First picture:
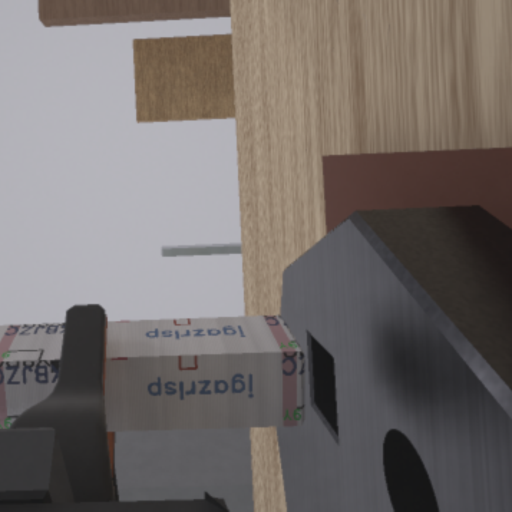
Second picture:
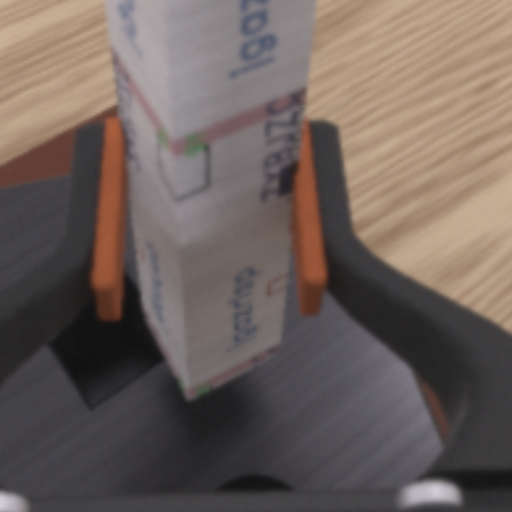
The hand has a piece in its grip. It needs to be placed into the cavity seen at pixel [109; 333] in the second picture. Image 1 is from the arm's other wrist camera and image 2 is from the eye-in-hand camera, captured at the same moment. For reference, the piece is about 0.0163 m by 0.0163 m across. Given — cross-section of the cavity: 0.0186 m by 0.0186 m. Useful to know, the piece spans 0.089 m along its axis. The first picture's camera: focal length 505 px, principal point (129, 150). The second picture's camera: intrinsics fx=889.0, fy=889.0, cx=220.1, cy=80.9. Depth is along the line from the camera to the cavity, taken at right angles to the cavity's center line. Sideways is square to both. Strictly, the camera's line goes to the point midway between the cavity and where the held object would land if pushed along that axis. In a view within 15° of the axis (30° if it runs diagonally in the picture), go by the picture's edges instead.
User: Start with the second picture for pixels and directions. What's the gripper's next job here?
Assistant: Twist the piece 8° anticlockwise, as seen from its rear end. Move the piece 17.0 mm to the left and 8.8 mm away from the viewer. Then push it straight in.
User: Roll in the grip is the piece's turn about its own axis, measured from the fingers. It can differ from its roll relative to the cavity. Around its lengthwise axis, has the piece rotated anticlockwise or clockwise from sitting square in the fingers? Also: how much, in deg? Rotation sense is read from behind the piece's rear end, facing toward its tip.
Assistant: Anticlockwise, 27°
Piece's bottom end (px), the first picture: (294, 366)
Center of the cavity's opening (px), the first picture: (321, 383)
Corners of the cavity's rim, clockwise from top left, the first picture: (307, 333), (333, 360), (337, 441), (311, 403)
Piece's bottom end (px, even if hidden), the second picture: (210, 337)
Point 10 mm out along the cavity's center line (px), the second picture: (104, 305)
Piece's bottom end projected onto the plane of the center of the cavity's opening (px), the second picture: (211, 366)
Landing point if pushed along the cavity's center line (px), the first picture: (343, 365)
